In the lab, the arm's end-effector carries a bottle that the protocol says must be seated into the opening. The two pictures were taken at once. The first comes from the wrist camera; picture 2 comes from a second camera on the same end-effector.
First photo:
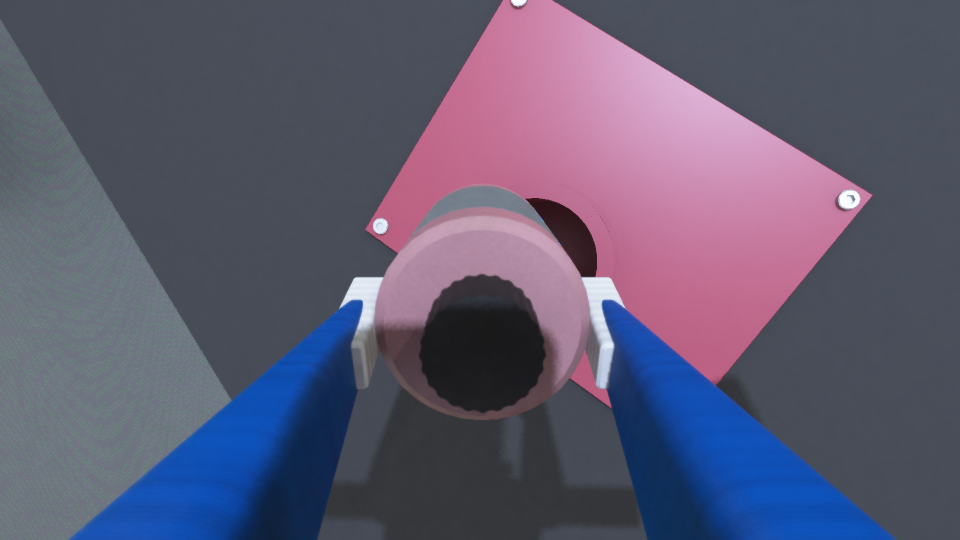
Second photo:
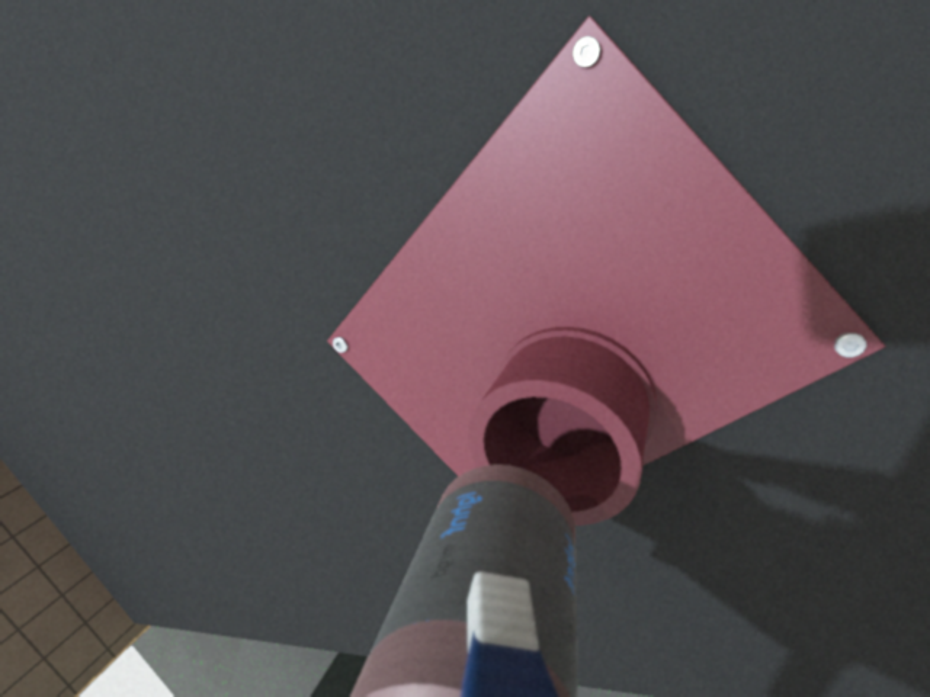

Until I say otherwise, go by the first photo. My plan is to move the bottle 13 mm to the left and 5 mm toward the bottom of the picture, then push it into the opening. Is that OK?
No. That move goes the wrong way. Swing the bottle's tail end 13 degrees to the left and 9 degrees toward the top of the picture, pivoting on its leading end. Move the bottle 13 mm to the right and 5 mm toward the bottom of the picture. Then push it straight in.
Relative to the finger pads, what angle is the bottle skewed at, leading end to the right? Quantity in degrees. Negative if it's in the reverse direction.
0
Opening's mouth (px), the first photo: (532, 261)
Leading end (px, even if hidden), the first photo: (482, 247)
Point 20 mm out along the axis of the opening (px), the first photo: (523, 266)
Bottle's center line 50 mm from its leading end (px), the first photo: (482, 298)
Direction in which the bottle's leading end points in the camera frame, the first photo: [0.00, -0.25, 0.97]
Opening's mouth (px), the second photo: (548, 457)
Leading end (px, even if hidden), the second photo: (505, 522)
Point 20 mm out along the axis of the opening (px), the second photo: (528, 505)
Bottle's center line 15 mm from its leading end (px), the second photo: (497, 560)
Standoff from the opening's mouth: 17 mm
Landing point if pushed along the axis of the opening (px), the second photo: (523, 481)
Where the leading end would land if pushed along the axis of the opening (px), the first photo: (494, 245)
